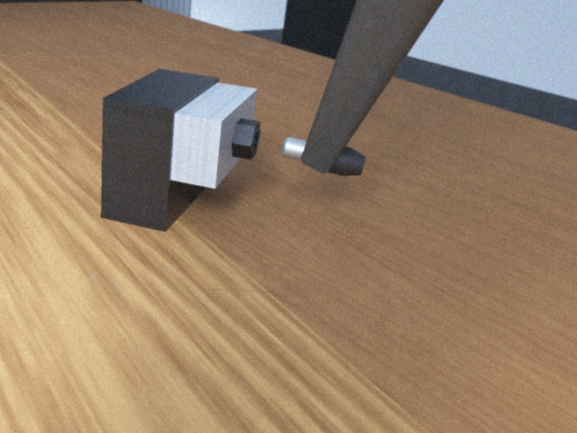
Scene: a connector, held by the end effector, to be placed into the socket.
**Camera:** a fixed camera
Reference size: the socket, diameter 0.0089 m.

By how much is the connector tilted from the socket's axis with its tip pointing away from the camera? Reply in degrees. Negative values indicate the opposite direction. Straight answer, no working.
-4
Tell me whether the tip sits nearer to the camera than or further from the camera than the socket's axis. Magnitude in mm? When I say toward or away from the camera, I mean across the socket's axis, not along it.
Can't tell exactly from this view: probably between 7.0 mm nearer and 3.0 mm further. I'd look again from closer, or from another side.
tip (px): x=283, y=146
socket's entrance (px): x=255, y=140
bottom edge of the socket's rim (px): x=253, y=150
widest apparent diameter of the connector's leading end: 14 px
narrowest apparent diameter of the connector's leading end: 1 px
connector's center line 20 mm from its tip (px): x=329, y=157
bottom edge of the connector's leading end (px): x=281, y=152
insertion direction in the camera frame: [-0.94, -0.20, 0.26]
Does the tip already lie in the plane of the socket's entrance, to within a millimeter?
no
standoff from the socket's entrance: 12.3 mm
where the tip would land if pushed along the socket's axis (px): x=255, y=141
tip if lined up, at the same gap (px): x=283, y=145
